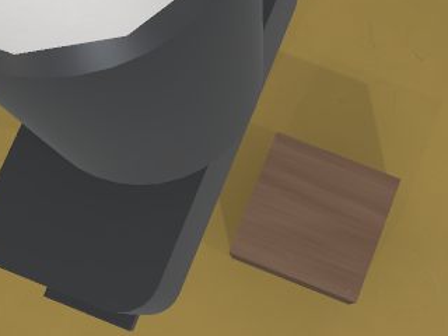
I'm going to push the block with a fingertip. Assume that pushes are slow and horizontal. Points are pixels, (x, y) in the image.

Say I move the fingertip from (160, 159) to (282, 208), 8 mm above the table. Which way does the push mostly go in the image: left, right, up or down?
right

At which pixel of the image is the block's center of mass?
(313, 220)

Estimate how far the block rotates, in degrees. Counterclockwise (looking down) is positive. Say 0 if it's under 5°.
0
